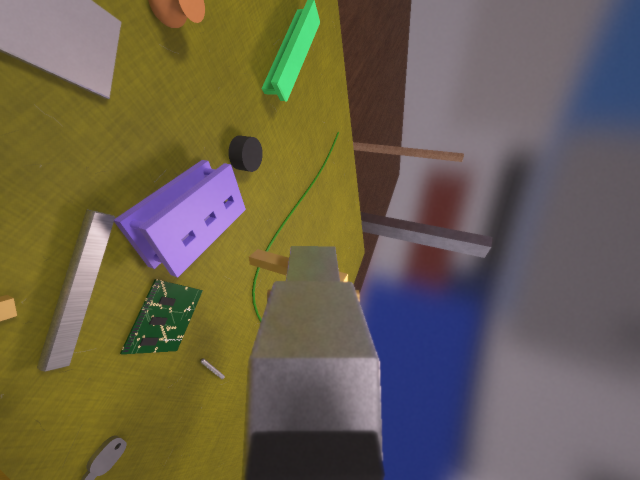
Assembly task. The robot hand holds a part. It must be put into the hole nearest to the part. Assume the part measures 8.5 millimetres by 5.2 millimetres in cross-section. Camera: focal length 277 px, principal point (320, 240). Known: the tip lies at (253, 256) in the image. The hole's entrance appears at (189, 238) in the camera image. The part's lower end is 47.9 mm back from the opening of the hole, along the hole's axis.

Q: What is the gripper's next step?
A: Roll the part 14 deg anticlockwise, as seen from its tail end. Then slide it straight in.
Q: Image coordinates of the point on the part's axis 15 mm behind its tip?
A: (276, 263)
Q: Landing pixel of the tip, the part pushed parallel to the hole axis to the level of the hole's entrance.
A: (189, 238)
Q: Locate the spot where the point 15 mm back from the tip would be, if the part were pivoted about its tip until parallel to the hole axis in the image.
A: (276, 263)
